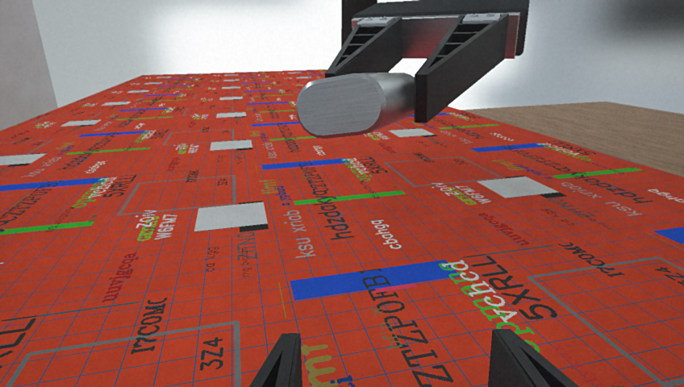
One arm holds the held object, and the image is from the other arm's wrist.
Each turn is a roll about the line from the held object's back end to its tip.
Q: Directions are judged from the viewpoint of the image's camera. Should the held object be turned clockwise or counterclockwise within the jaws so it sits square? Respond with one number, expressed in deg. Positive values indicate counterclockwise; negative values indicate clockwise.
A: -9
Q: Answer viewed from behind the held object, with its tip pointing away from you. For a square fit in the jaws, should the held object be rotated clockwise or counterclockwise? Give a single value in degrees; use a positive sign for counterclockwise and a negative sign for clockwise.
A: 9
